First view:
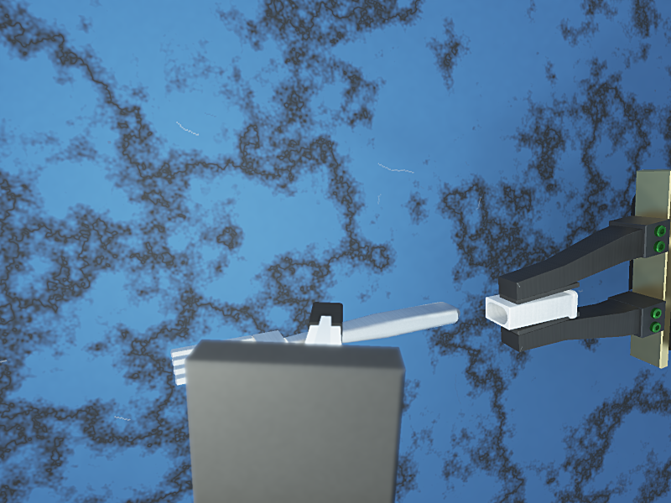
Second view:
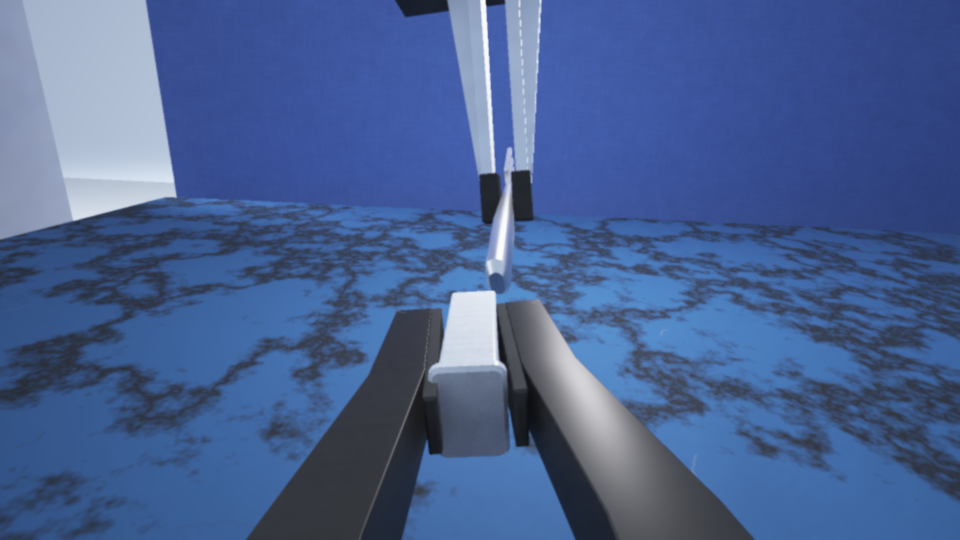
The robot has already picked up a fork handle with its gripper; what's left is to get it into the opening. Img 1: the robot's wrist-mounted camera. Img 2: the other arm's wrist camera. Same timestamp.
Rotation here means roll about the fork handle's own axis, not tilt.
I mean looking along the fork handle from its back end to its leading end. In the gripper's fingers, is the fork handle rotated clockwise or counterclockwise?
Clockwise
